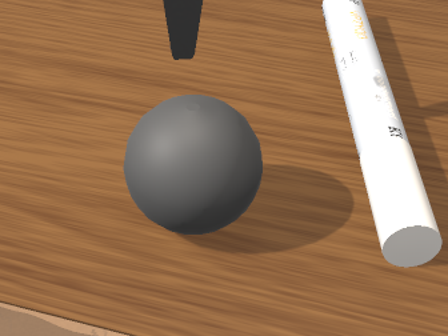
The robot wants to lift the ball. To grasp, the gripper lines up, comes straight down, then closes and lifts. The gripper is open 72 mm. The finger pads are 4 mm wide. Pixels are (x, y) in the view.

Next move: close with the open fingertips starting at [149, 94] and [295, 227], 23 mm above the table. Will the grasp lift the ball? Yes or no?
Yes
